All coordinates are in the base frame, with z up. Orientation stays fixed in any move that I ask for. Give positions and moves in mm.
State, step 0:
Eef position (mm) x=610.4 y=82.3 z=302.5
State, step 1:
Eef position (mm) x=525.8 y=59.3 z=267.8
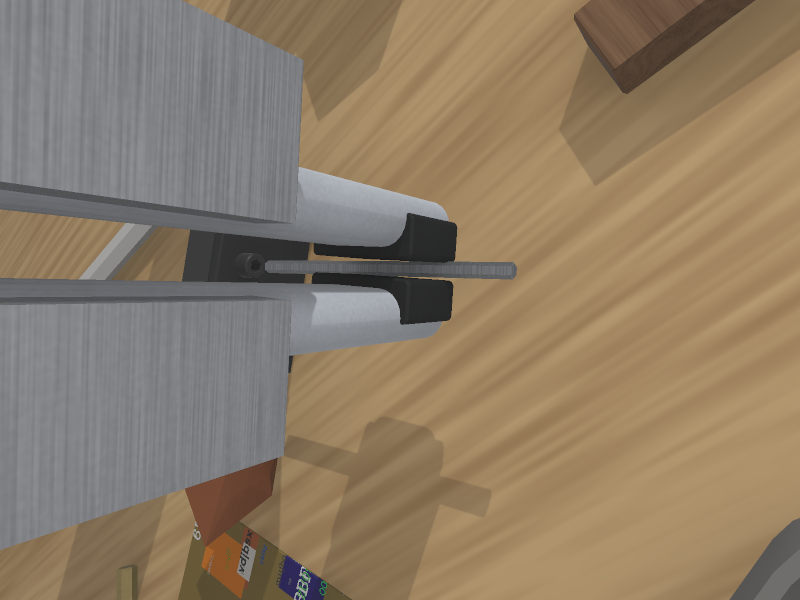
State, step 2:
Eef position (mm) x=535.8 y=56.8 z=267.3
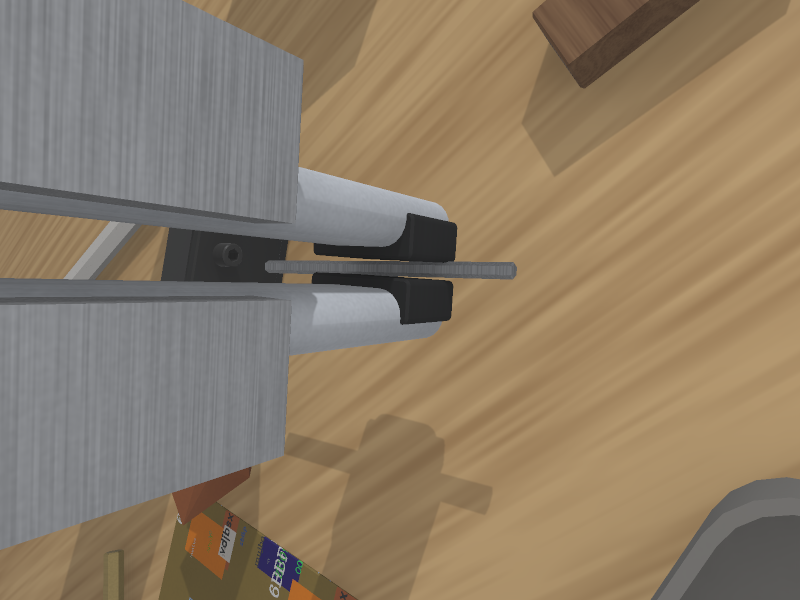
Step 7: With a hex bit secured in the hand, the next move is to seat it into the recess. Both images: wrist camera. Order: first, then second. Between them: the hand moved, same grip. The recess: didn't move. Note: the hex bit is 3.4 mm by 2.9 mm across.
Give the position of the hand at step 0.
x=610.4 y=82.3 z=302.5
